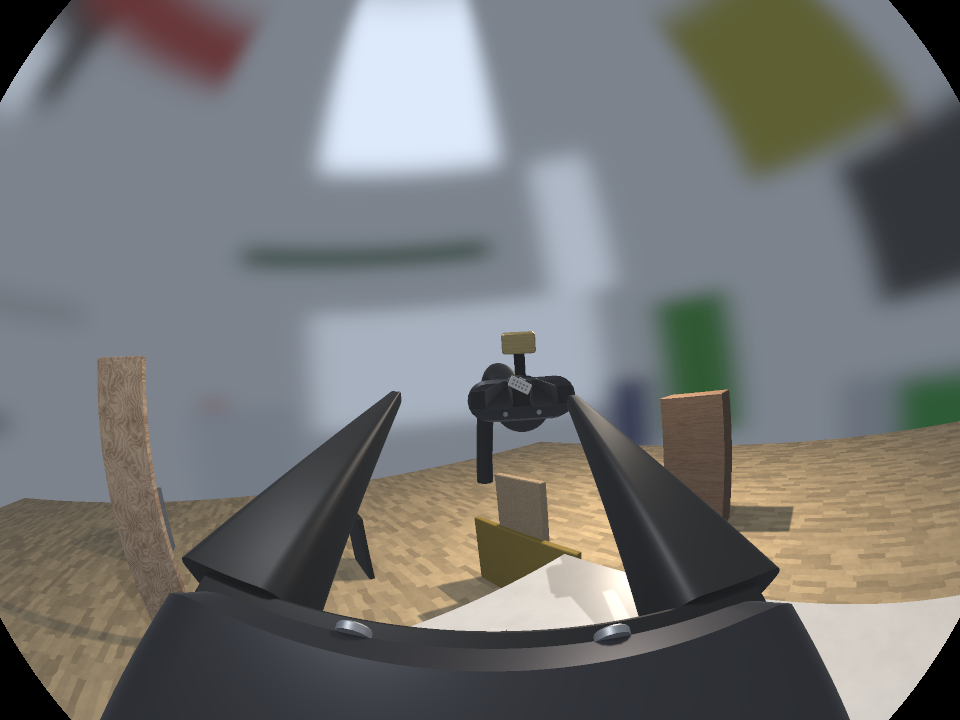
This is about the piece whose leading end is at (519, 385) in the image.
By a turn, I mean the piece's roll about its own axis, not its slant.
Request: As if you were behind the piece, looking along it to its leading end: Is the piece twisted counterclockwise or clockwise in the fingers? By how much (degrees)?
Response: 29 deg counterclockwise
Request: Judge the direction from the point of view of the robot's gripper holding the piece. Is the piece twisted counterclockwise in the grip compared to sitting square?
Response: yes
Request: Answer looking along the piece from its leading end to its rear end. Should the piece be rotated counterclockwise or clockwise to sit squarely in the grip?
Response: counterclockwise
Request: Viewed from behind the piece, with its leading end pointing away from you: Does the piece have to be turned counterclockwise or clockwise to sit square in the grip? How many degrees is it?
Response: 29 deg clockwise
